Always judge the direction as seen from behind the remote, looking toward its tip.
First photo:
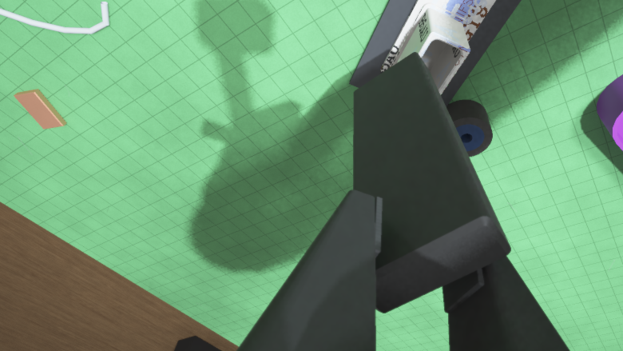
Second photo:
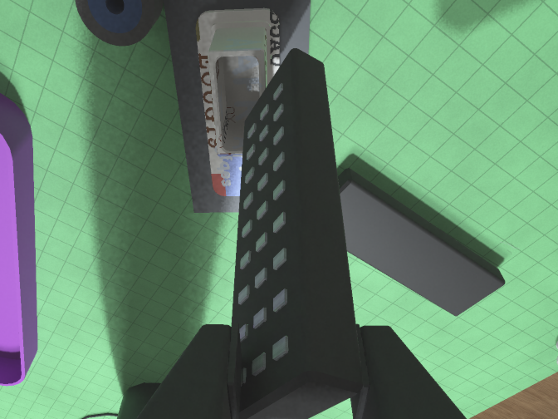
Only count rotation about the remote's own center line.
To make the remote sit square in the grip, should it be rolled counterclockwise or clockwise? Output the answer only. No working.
counterclockwise
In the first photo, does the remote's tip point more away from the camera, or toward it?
away
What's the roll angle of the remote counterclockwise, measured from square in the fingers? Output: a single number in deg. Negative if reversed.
-31
